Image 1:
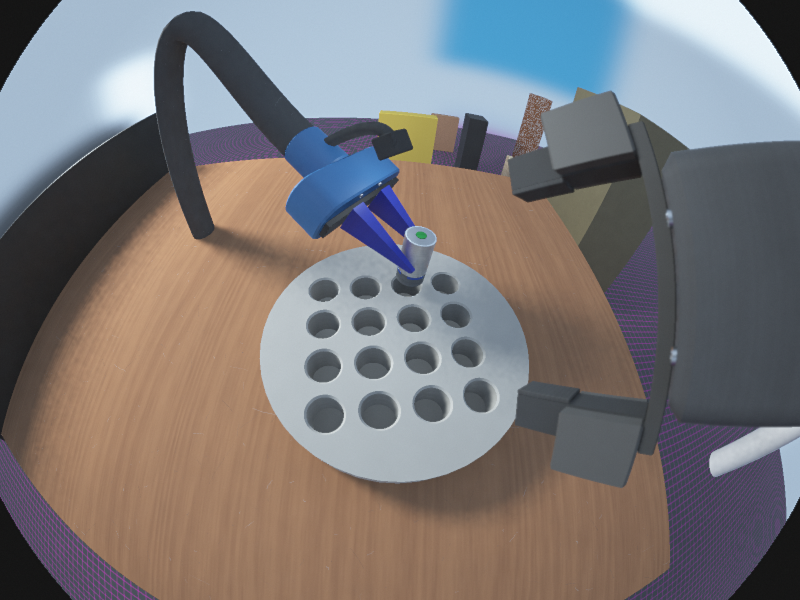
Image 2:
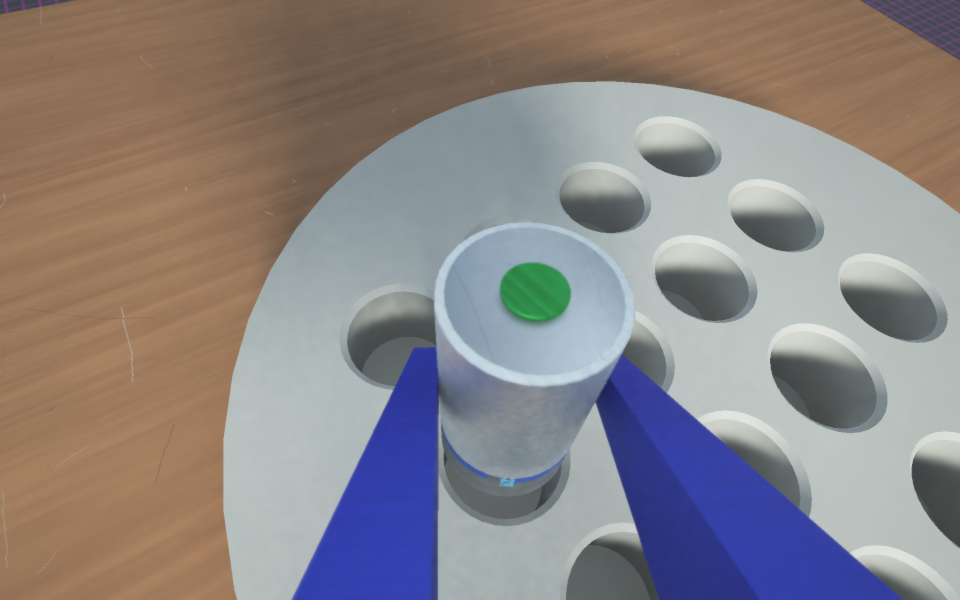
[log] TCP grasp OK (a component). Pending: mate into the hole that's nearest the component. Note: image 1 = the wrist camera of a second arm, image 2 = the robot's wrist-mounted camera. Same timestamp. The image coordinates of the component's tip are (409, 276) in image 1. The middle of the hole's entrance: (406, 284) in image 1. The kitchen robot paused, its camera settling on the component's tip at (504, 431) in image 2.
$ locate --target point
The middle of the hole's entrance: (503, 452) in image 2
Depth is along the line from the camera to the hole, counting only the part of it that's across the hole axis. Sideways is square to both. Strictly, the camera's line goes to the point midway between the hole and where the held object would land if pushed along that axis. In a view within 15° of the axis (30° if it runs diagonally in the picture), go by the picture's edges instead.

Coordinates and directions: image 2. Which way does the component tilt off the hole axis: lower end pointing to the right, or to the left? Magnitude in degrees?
Right, 3 deg

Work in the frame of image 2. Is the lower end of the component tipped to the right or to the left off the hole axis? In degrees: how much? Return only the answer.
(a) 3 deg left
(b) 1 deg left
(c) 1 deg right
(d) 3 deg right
d

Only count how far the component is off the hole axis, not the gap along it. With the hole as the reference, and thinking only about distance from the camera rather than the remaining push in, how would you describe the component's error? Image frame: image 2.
Further from the camera than the target

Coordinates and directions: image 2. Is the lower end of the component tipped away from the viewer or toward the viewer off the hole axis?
Toward
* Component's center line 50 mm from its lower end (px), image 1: (418, 243)
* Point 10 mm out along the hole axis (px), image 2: (508, 442)
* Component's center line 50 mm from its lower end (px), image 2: (526, 329)
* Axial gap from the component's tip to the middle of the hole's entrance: 14.3 mm
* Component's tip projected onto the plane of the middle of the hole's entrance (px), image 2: (498, 446)
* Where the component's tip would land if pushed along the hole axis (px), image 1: (408, 284)

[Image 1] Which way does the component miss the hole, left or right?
right
